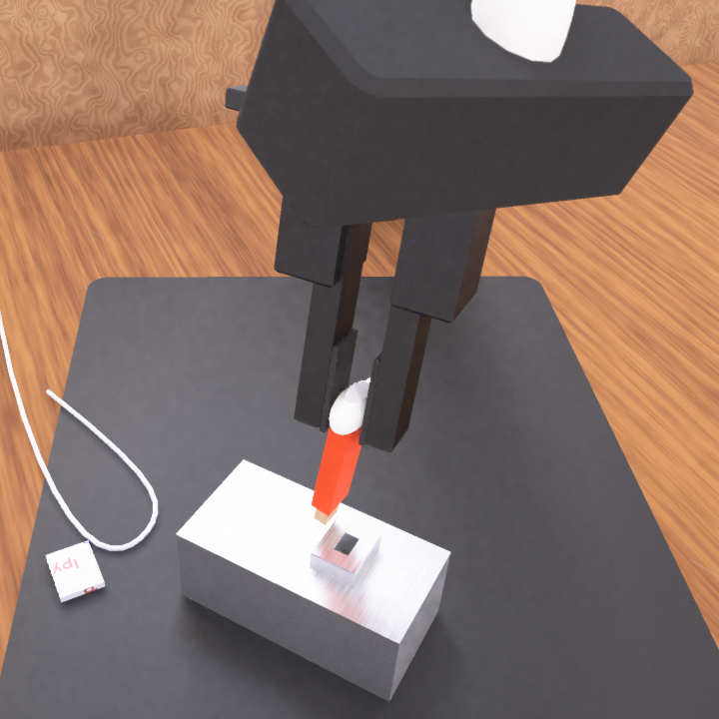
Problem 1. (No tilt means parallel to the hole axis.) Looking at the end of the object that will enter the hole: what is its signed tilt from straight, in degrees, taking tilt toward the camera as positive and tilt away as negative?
-2.9°
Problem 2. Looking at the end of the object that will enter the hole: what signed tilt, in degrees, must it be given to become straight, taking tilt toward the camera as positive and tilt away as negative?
2.9°
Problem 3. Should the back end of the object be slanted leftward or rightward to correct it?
It should be slanted leftward.
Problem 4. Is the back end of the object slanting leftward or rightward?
It slants rightward.
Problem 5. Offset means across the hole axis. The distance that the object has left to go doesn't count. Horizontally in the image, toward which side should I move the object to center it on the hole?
The right.
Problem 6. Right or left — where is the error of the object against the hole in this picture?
Left
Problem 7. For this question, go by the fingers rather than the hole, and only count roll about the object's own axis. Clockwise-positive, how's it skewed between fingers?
+8.7°
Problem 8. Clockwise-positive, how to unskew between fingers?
-8.7°
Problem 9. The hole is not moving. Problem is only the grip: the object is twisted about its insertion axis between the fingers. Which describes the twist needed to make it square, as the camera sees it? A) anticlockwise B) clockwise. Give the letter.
A
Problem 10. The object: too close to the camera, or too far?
Too far
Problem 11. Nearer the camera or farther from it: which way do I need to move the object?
Nearer the camera.
